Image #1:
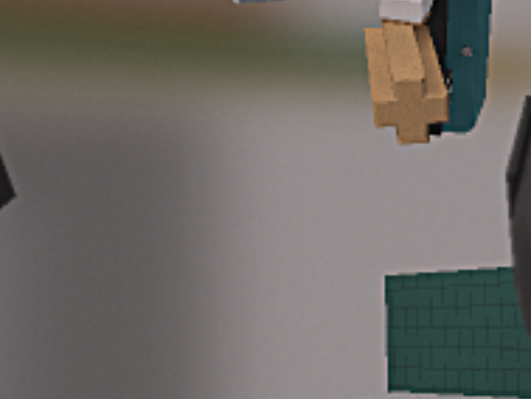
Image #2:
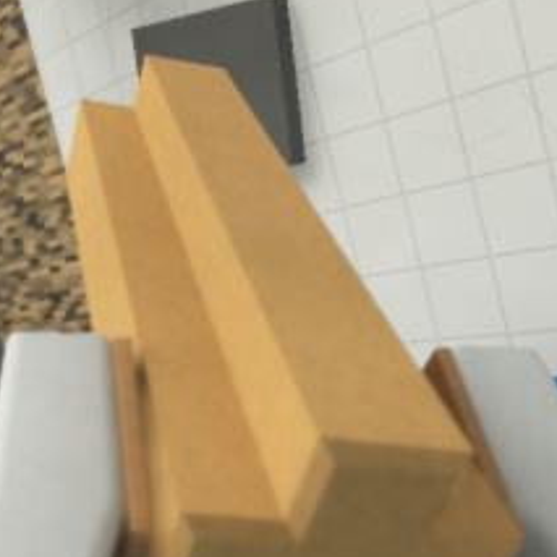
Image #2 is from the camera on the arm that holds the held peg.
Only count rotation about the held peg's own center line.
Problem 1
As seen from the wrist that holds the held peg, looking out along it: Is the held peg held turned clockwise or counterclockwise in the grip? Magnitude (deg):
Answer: 6° clockwise

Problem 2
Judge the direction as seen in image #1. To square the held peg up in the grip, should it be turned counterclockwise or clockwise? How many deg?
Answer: 6° clockwise
